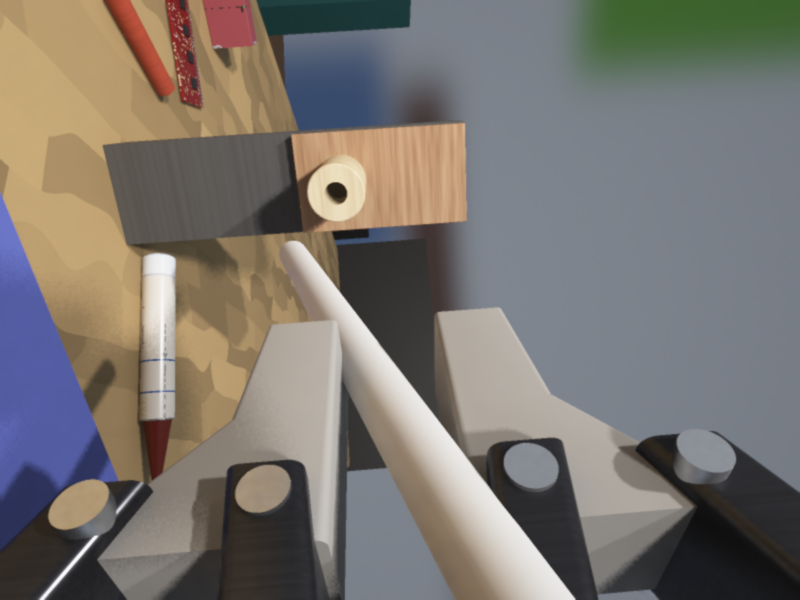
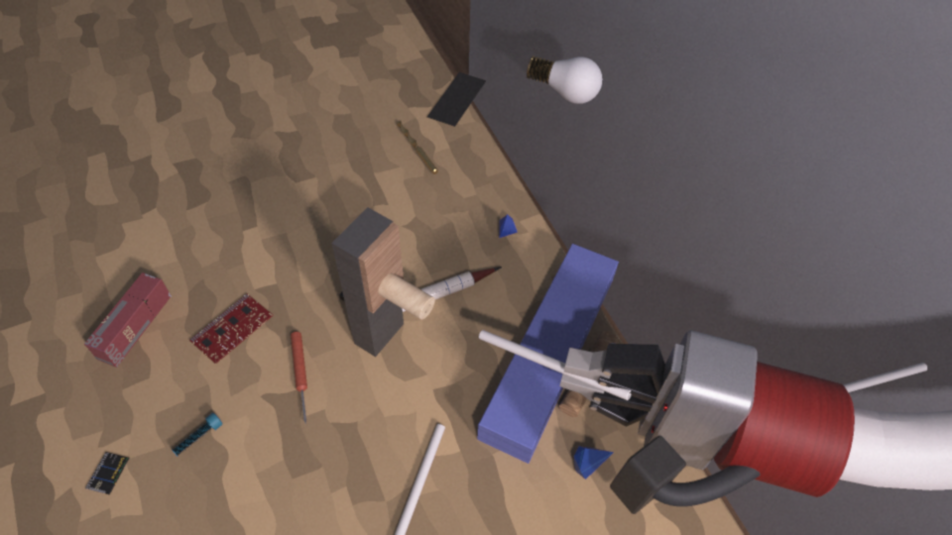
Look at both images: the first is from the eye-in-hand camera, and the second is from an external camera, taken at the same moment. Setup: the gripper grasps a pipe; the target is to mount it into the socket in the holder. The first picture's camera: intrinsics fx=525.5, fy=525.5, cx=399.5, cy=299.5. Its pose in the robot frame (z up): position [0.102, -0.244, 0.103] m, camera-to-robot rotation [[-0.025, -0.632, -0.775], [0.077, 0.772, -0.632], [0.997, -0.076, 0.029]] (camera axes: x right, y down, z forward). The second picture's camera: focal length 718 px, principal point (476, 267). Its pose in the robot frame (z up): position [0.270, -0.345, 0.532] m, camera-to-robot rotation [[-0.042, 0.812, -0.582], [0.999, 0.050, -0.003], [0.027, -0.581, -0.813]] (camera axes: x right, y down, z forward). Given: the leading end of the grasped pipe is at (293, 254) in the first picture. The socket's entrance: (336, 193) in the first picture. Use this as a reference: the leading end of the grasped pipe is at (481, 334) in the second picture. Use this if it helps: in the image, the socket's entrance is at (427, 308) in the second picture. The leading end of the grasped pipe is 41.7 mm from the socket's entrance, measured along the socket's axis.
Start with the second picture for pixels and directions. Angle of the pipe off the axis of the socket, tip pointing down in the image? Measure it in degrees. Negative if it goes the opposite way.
7

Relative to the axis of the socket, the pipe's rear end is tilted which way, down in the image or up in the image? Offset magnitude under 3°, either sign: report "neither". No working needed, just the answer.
Up

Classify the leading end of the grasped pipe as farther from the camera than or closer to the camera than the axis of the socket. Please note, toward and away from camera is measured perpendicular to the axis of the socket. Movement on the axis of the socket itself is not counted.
Farther

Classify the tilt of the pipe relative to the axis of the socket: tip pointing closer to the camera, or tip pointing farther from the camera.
Farther

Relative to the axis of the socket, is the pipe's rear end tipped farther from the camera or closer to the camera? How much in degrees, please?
Closer, 14°

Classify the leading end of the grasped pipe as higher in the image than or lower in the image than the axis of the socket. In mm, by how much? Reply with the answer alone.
Higher, 3.7 mm

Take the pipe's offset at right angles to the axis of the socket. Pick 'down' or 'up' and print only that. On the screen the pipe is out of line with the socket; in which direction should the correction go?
down

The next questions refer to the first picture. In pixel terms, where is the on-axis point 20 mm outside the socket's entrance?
(331, 203)

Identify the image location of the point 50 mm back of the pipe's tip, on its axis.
(334, 320)

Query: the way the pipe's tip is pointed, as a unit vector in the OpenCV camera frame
[-0.32, -0.30, 0.90]

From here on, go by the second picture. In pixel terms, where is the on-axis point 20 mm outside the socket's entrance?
(450, 322)

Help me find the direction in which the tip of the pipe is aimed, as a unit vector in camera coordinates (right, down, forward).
[-0.81, -0.29, 0.51]

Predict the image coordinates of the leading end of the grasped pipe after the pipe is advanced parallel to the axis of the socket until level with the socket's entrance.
(434, 307)

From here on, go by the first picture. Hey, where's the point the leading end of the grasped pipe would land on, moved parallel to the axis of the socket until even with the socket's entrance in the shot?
(310, 222)
